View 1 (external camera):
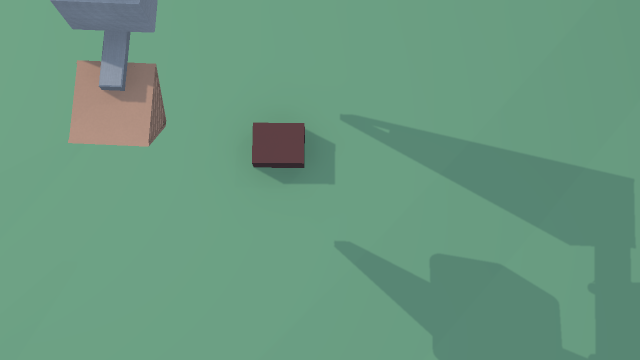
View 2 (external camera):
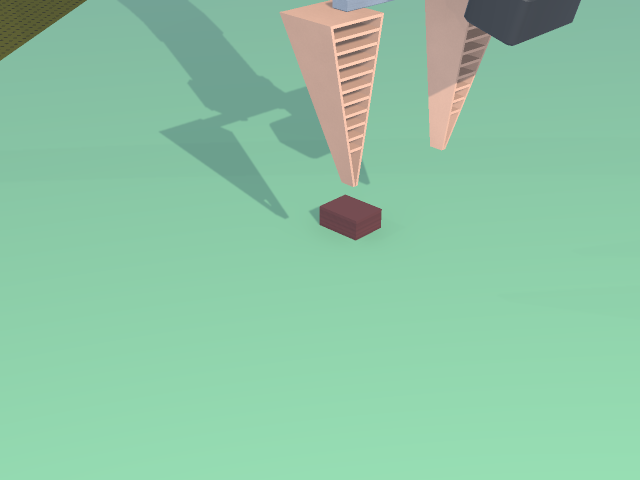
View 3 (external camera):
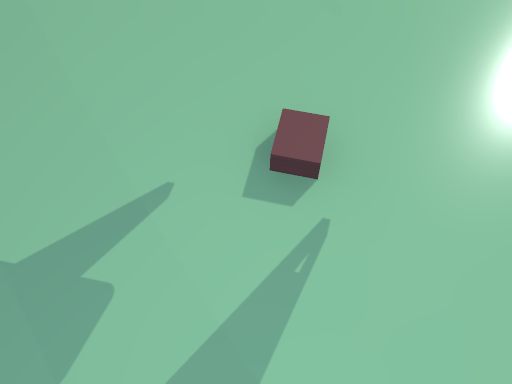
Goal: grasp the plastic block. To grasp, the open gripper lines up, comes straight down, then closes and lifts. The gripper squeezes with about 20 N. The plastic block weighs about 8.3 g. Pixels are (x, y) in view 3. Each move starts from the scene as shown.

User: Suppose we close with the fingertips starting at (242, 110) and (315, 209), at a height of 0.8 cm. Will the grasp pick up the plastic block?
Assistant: No.

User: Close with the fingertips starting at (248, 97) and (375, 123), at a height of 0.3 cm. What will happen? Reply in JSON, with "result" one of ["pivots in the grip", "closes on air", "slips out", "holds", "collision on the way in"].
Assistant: {"result": "closes on air"}

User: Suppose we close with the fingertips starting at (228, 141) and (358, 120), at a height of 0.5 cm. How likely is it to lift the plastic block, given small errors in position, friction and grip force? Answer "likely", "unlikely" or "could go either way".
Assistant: likely

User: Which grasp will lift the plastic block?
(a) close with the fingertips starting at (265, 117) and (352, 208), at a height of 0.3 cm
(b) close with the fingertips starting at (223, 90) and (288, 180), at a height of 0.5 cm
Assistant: (a)

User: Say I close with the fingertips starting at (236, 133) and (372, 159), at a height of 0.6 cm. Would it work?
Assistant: Yes

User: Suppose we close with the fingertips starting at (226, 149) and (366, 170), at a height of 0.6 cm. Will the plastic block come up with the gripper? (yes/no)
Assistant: yes
